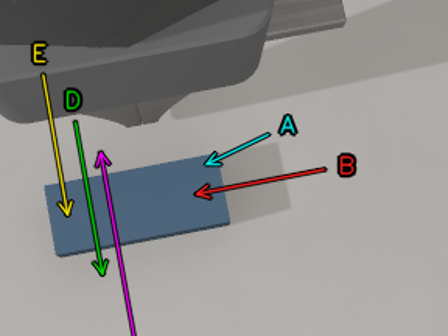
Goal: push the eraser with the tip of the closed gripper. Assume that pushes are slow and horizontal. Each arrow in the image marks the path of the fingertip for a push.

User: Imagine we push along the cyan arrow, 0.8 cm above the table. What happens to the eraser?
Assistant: It slides along with almost no turn.
